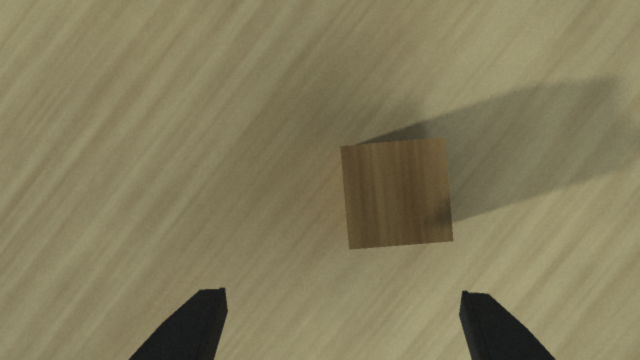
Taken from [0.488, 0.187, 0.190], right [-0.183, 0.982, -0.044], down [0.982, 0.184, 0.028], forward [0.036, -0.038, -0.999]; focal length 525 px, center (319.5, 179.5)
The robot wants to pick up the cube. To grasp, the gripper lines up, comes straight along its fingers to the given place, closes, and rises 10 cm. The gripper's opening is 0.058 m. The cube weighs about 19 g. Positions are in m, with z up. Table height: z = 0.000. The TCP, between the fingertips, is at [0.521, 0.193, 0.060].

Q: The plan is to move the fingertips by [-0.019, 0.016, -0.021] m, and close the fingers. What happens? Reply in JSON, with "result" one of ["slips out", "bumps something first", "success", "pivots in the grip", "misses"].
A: {"result": "misses"}

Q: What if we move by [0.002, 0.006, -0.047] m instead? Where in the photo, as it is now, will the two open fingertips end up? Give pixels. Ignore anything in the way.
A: [272, 273] and [444, 275]

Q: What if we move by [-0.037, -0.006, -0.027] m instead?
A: [249, 153] and [444, 154]
